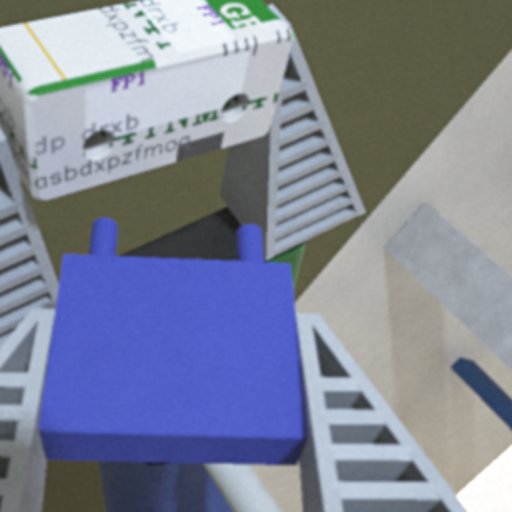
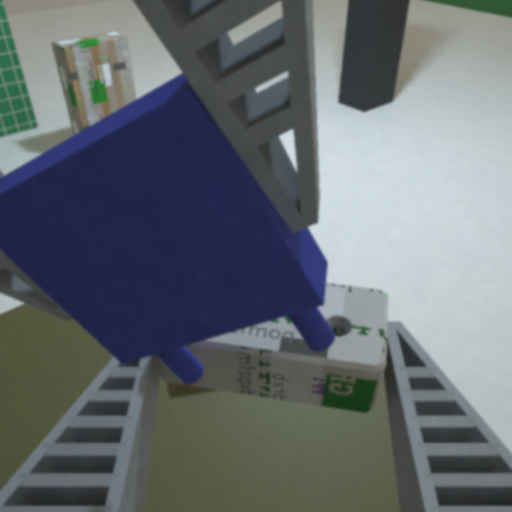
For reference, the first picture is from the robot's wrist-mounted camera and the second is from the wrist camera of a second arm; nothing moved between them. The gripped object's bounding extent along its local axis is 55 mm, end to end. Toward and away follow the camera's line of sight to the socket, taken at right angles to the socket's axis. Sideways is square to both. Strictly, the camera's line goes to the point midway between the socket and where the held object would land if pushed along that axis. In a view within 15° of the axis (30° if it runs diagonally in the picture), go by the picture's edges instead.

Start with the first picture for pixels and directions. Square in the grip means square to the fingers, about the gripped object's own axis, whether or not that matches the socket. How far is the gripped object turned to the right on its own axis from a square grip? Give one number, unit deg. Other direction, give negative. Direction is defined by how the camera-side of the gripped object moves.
2
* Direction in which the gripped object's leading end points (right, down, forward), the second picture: [0.48, 0.66, 0.58]
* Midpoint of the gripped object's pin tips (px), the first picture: (177,228)
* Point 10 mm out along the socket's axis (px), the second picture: (275,289)
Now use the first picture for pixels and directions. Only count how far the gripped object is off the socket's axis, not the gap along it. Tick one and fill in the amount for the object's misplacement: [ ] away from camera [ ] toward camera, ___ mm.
Away from camera, 18 mm
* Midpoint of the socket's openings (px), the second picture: (275,316)
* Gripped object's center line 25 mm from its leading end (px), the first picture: (176,317)
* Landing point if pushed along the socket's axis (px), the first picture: (157,200)
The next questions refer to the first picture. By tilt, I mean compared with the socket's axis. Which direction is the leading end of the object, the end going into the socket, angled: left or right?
right
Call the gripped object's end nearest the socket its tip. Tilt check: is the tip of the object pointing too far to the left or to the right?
right
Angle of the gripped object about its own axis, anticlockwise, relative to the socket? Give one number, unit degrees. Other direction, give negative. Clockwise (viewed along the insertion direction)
3
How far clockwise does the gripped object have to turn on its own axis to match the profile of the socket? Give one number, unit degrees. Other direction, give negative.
3
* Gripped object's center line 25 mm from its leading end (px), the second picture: (188,278)
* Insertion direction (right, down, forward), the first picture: [-0.50, -0.74, 0.45]
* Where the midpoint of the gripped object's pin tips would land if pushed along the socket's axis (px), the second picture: (255,384)
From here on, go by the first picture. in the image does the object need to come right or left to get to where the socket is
right
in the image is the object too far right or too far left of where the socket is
too far left
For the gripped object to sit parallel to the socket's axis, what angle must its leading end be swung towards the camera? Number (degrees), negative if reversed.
18
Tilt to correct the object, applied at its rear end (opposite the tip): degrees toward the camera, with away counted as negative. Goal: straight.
-18°
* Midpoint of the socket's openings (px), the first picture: (169,125)
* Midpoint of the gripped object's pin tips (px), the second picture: (255,360)
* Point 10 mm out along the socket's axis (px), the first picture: (194,156)
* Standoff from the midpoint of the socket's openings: 9 mm
